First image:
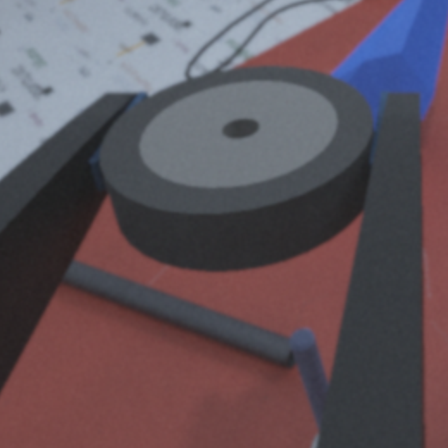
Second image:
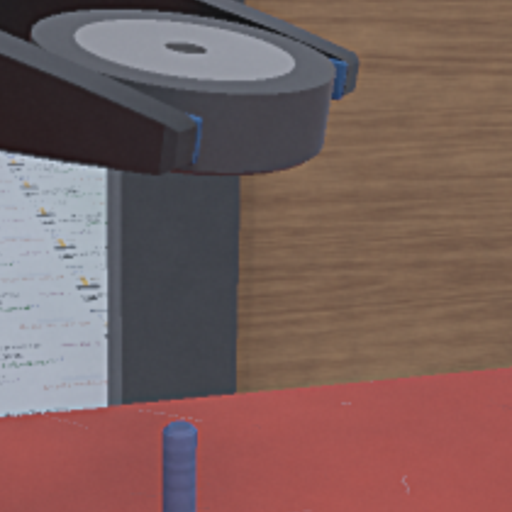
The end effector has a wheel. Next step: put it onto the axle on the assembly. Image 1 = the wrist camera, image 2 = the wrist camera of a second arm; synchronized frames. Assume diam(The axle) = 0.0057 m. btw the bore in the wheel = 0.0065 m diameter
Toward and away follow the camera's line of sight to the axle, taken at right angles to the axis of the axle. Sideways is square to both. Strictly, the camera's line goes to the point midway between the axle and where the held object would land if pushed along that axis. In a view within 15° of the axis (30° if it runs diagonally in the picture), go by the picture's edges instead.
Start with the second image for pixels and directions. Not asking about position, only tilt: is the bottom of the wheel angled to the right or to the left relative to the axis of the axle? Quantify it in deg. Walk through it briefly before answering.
Bottom at x=176, y=125
10 mm back along its center line: x=184, y=62
If it were straight, that would be at x=177, y=60
The difference has a component of 7.0 px to the right
At about 6.58 px/mm, that's 7.0 / 6.58 = 1.1 mm
Its upper end leans asin(1.1 / 10) = 6° that way, so its bottom points to the left
So: left, 6 deg

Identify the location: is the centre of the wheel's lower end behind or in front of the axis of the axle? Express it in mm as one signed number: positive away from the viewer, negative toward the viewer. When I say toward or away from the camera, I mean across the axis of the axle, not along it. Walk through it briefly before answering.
The second image: bottom at x=176, y=125, axle at x=179, y=425
The first image: bottom at x=250, y=185, axle at x=301, y=336
Let g be the gap along the axis, d the offset away from the second image's camera, and s the offset to the right in the second image
s ≈ -1.0 mm
In the second image it looks 46.2 mm out along the axis: 0.92 g + 0.4 d = 46.2
In the first image it looks -0.6 mm across the axis (right is positive): -0.99 d - 0.12 s = -0.6
Solving: g = 49.9 mm, d = 0.7 mm
So: 0.7

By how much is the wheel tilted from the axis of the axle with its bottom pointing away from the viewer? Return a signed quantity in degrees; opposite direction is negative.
7
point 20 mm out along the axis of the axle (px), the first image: x=284, y=281
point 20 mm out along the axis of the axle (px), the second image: x=181, y=310
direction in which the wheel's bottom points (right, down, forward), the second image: [-0.15, 0.92, 0.37]
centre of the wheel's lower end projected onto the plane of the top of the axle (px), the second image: x=174, y=423
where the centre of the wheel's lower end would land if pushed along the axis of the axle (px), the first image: x=300, y=341
